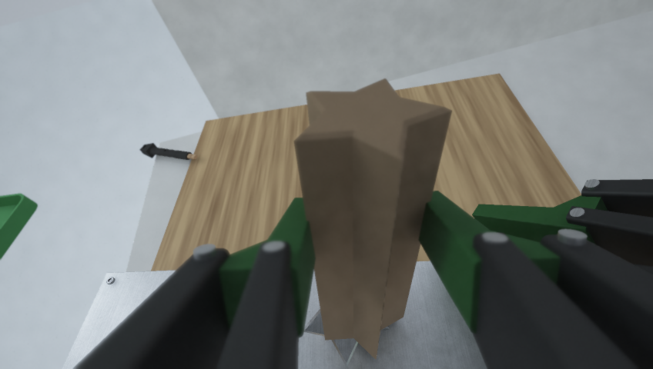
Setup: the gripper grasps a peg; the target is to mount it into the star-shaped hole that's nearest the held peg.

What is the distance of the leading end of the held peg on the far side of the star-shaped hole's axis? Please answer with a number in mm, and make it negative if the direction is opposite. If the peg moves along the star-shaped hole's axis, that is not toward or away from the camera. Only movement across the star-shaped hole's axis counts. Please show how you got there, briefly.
Tip at (360, 316), star-shaped hole at (344, 315)
Gap along the axis ≈ 4.2 mm
Pushed straight in, it lands at (360, 319)
Its miss has a component of 4.4 px towards the camera
Scale that way ≈ 2.07 px/mm
Offset = 4.4 / 2.07 = 2.1 mm
Answer: -2.1

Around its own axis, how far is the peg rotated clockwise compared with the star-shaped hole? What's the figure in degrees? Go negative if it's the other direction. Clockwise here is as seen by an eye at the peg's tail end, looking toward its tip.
-15

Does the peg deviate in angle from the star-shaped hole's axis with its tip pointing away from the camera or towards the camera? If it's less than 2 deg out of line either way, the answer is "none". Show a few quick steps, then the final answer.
If it were straight, the peg would be seen about 16° from end-on
It's seen about 25° from end-on
Its tail end leans 25 - 16 = 9° away from the camera, so its tip points towards the camera
Answer: Towards

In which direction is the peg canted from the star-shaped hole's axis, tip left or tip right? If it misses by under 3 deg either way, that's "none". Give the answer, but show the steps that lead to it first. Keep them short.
Tip at (360, 316)
50 mm back along its center line: (362, 257)
If it were straight, that would be at (361, 276)
The difference has a component of 2.1 px right
At about 2.68 px/mm, that's 2.1 / 2.68 = 0.8 mm
Its tail end leans asin(0.8 / 50) = 1° that way, so its tip points left
Answer: none

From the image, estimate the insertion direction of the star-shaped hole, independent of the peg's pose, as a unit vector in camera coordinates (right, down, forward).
[0.08, 0.63, 0.77]

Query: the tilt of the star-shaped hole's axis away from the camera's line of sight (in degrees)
16 deg
